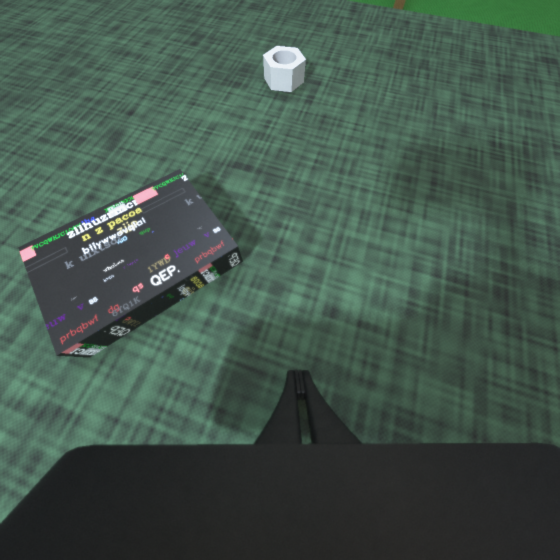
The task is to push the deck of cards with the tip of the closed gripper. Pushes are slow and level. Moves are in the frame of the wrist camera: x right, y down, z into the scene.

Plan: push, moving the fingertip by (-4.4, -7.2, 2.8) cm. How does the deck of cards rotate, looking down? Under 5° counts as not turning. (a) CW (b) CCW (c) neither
b

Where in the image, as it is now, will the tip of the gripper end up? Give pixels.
(225, 241)

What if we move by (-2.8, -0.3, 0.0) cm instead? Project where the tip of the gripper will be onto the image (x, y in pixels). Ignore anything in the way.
(242, 367)
